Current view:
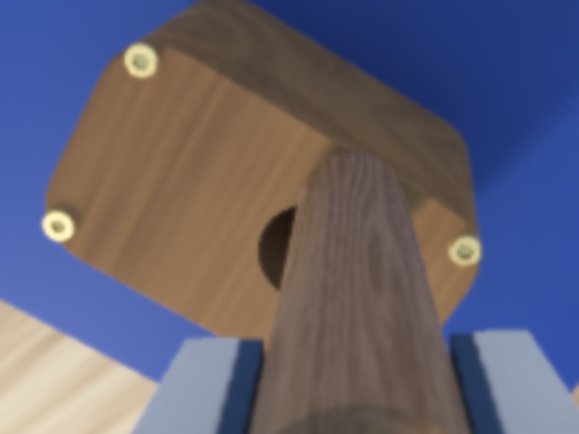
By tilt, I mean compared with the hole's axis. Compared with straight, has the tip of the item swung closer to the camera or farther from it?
farther
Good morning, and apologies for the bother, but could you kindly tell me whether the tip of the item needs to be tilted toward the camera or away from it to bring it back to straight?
Toward
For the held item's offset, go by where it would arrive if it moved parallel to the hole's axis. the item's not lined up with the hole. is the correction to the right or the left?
to the left
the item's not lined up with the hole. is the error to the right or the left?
to the right
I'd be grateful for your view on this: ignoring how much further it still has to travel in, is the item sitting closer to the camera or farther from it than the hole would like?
closer
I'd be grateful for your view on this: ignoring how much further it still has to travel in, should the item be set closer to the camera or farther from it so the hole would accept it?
farther
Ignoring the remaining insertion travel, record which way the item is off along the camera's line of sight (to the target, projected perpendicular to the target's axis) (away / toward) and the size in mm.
Toward, 12 mm
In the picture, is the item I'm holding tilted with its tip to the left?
Yes
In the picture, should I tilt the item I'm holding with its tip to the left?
No
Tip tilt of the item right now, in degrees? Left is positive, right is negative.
+2.8°
